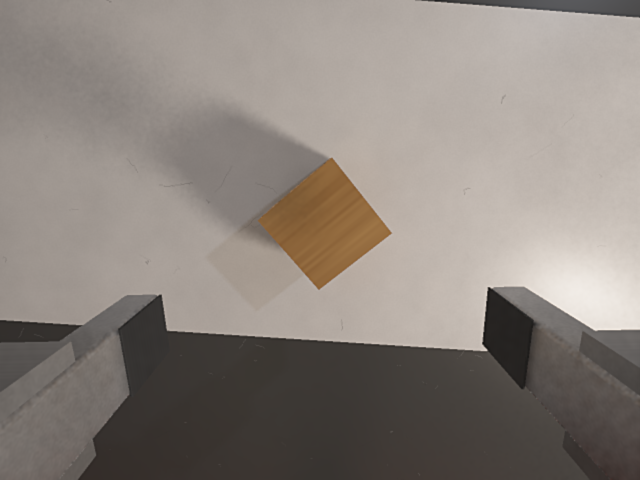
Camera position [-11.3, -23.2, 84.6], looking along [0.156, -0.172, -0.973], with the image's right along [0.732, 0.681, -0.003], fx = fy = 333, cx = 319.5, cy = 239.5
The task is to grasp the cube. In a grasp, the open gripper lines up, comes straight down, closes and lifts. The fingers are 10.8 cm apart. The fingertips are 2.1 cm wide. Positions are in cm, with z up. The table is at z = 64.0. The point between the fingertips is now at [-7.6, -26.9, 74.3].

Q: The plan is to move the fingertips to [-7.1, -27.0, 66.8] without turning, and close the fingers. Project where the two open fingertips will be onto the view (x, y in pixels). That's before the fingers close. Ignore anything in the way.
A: [233, 266] and [426, 262]

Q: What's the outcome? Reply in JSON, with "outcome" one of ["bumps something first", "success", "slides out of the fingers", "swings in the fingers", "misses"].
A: {"outcome": "slides out of the fingers"}
